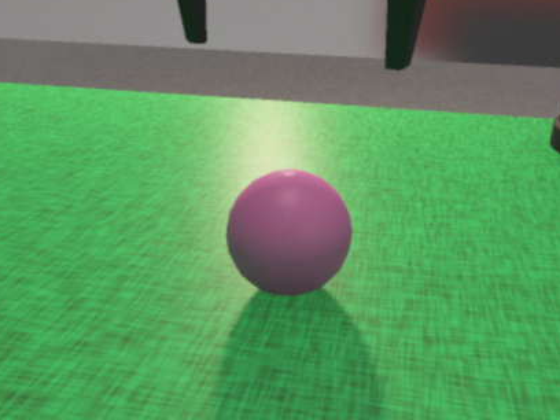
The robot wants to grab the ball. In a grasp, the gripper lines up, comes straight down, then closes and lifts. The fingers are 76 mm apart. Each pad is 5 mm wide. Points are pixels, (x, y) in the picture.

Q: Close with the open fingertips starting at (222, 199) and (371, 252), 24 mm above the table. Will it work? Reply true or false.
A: true
